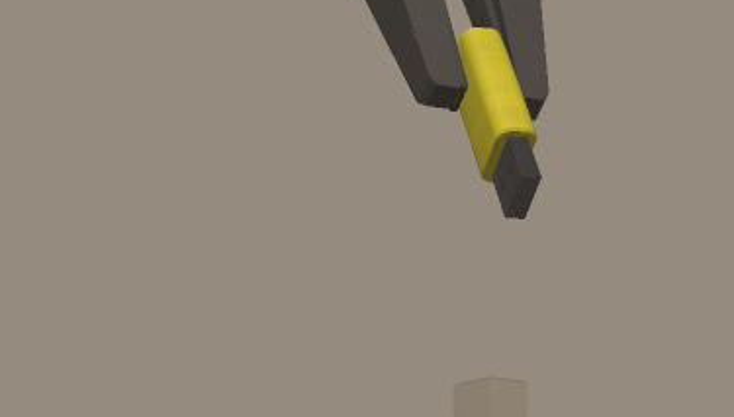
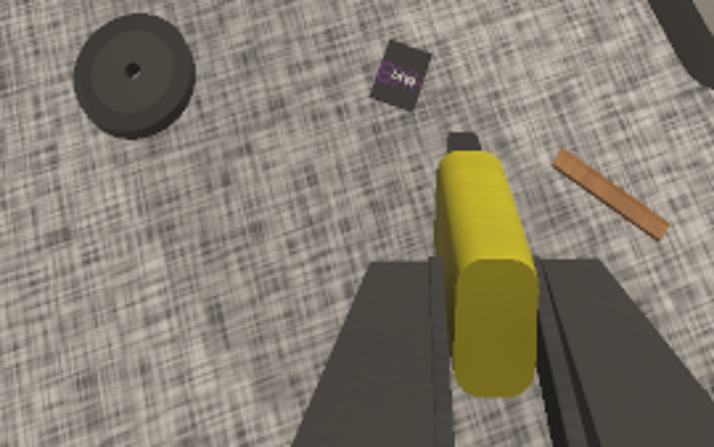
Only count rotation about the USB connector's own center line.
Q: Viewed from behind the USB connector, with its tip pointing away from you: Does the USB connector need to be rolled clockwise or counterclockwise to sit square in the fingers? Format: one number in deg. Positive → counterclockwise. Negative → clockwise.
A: 3.4
